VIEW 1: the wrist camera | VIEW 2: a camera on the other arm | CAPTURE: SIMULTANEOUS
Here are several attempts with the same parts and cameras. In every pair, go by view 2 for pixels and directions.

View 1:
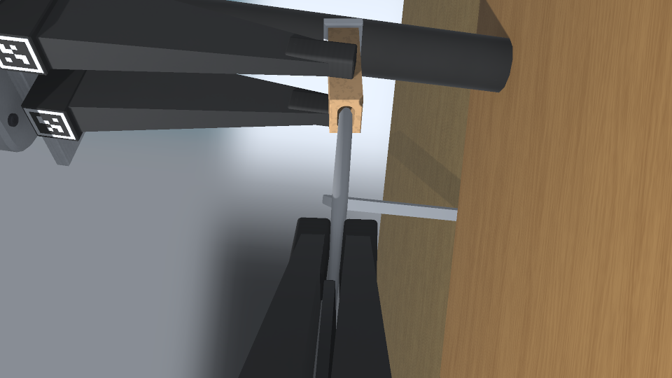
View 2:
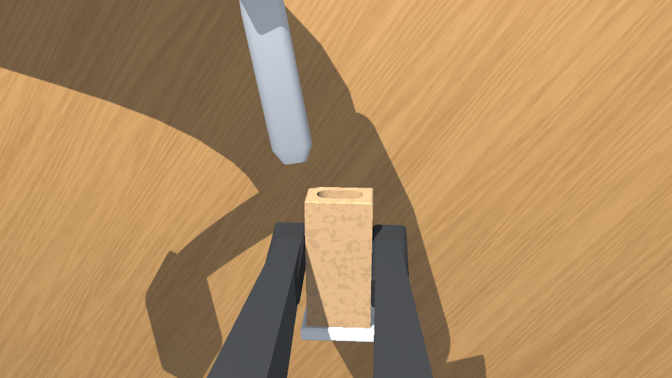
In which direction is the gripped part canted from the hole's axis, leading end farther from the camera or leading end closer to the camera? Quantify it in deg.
4° farther
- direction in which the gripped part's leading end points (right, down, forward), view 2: [0.17, 0.90, 0.41]

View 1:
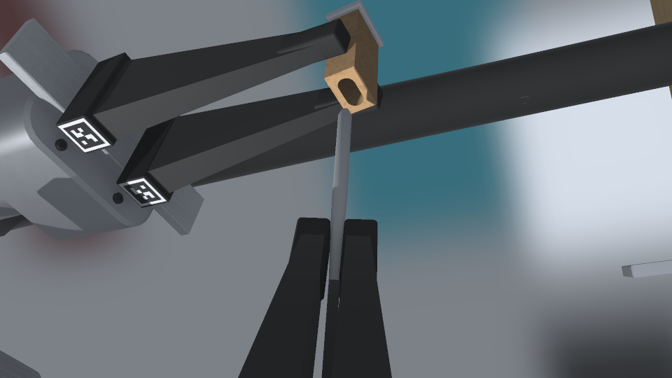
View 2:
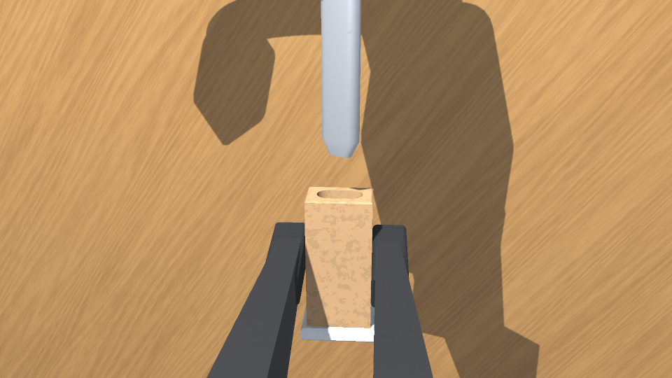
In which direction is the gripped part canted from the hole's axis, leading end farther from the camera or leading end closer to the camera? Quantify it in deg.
1° closer
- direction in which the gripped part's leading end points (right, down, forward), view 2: [0.00, 0.94, 0.34]

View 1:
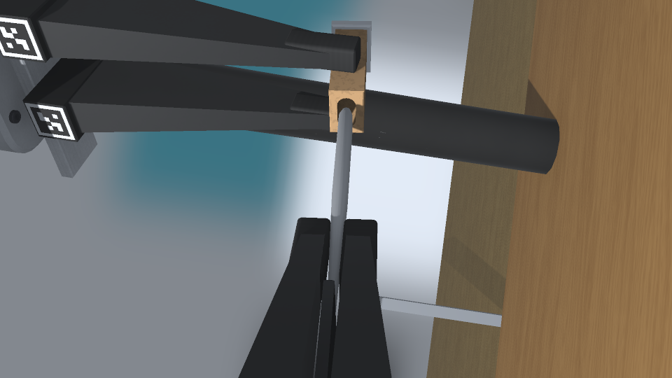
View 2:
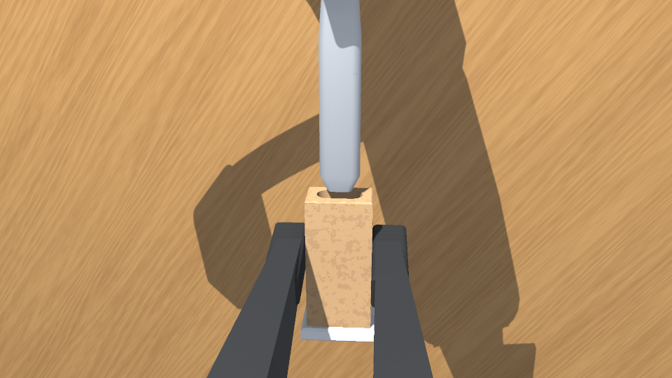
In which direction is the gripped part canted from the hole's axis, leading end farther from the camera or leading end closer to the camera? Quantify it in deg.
0°
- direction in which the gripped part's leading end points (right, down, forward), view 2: [0.00, 0.94, 0.34]

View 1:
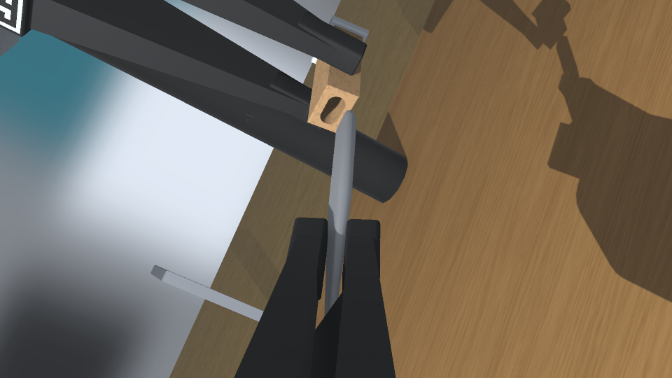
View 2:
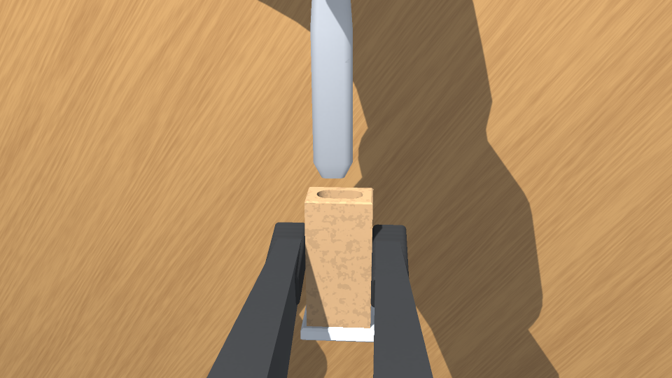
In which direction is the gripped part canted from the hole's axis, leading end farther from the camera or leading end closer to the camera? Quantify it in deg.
0°
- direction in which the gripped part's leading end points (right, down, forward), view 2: [0.01, 0.94, 0.35]

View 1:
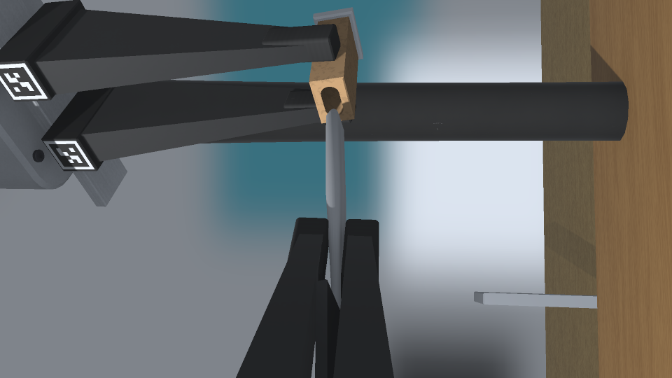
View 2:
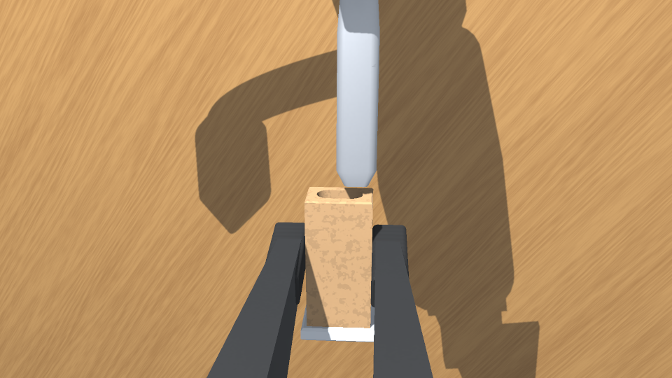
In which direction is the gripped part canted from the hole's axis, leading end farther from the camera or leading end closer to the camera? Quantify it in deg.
4° closer
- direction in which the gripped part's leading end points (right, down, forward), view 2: [-0.01, 0.96, 0.28]

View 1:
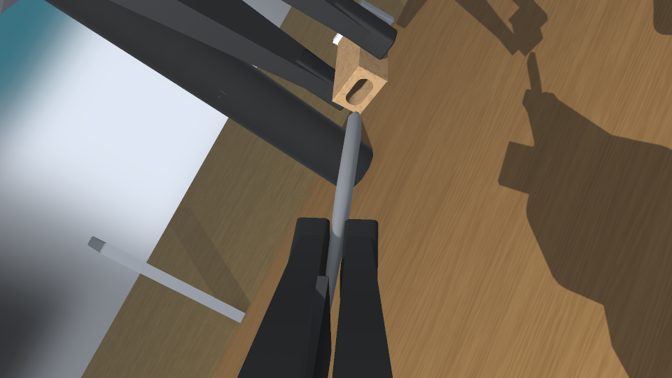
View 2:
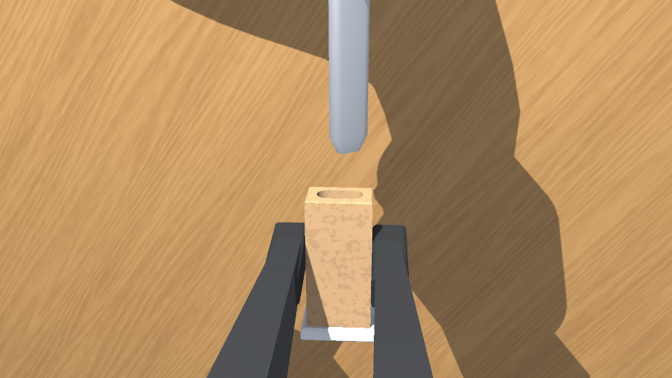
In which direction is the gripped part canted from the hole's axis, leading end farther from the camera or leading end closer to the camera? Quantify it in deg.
4° farther
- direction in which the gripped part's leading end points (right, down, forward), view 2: [0.00, 0.91, 0.40]
